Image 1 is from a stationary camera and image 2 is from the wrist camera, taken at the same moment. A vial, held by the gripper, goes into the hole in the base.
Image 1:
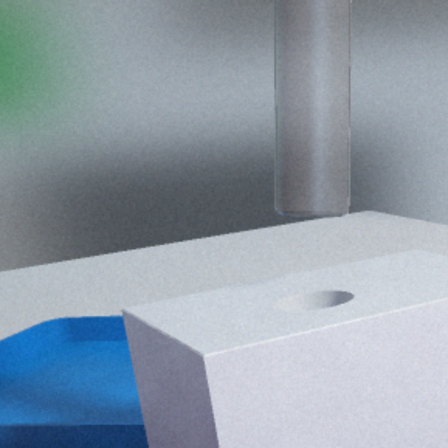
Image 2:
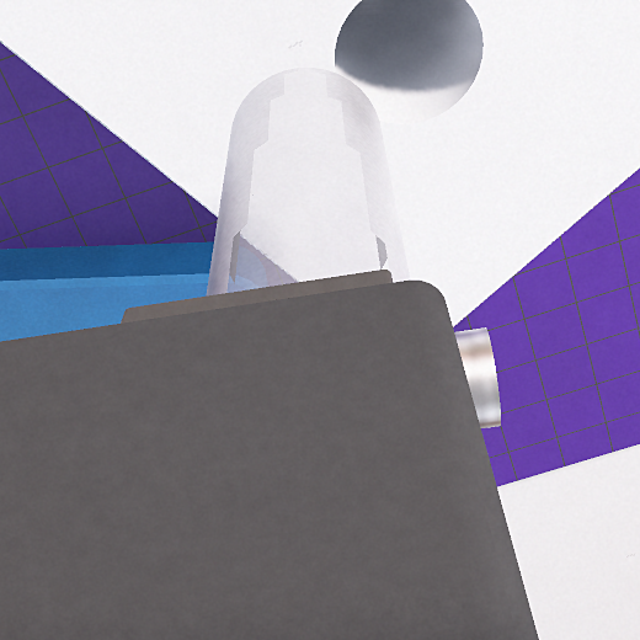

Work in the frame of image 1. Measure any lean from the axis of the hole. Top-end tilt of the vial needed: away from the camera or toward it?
The top end needs tilting 2° toward the camera.
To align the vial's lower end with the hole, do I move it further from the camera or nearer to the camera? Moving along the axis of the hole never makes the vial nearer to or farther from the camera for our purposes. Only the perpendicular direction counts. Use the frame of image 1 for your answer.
nearer
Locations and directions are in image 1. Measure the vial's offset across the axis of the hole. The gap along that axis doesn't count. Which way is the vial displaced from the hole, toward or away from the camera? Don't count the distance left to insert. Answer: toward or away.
away
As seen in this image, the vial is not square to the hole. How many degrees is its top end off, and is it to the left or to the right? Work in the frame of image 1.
8 degrees, to the right
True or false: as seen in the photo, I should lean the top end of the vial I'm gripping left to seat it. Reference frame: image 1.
True
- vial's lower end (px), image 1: (312, 214)
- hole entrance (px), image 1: (313, 300)
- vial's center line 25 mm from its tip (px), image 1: (312, 135)
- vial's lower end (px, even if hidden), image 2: (305, 141)
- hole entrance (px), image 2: (408, 54)
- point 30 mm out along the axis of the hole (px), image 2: (439, 125)
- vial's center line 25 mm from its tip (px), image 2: (307, 196)
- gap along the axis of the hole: 24.2 mm
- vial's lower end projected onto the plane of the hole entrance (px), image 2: (293, 82)
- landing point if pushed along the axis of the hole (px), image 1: (322, 286)
